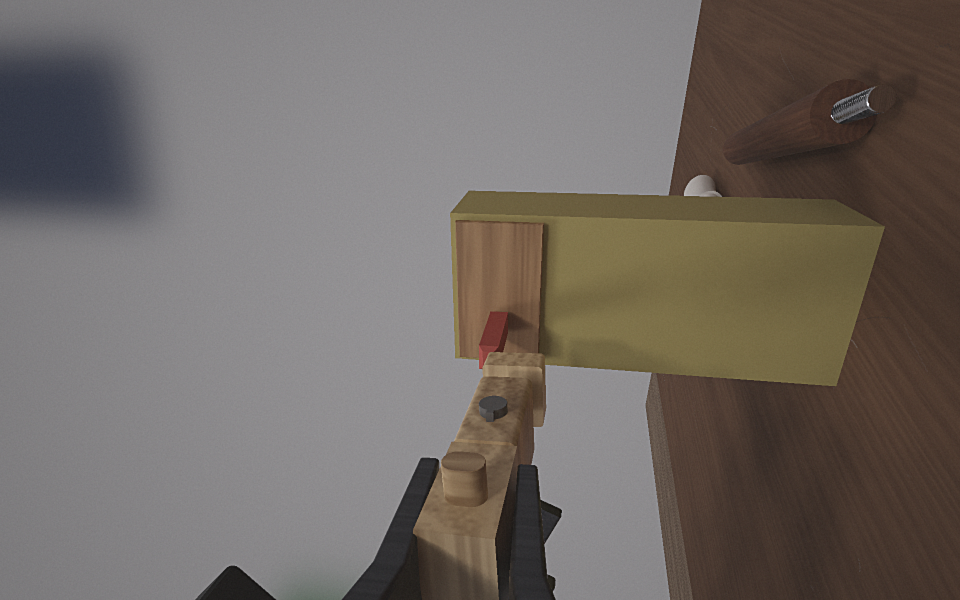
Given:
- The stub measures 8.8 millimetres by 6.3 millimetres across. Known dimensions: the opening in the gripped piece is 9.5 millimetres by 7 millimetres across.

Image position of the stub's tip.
(488, 360)

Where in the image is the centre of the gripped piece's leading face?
(517, 381)

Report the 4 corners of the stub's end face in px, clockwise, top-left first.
(482, 351), (493, 352), (493, 368), (482, 367)

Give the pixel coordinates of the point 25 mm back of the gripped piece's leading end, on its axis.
(504, 427)

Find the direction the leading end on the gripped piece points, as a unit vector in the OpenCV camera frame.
[0.20, -0.34, 0.92]

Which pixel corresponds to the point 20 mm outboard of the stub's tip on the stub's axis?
(477, 395)

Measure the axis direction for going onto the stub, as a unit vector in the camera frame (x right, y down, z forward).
[0.16, -0.40, 0.90]

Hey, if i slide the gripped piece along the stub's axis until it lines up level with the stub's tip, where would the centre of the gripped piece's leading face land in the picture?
(519, 370)

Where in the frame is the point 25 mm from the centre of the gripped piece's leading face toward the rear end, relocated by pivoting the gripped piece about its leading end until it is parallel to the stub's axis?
(508, 432)

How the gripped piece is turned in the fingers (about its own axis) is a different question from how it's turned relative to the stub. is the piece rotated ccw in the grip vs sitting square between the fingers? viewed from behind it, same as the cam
yes

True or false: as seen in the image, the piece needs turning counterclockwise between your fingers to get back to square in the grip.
False

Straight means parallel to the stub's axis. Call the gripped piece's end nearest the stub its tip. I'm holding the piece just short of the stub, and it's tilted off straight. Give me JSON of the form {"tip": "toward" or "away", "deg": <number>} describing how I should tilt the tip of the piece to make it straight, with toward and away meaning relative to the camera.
{"tip": "toward", "deg": 3.2}

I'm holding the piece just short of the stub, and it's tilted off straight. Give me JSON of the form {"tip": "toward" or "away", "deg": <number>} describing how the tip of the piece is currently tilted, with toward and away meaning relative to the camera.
{"tip": "away", "deg": 3.2}

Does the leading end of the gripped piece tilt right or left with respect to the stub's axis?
Right

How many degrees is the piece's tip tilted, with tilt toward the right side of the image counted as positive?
3.1°

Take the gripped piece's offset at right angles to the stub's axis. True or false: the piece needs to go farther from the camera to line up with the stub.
False

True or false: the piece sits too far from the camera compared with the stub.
True

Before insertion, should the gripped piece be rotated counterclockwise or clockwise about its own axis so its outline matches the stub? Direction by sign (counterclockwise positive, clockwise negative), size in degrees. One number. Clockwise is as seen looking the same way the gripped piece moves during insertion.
-3.7

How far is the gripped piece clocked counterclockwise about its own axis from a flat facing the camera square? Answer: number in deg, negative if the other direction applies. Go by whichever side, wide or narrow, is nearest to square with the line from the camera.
+16.7
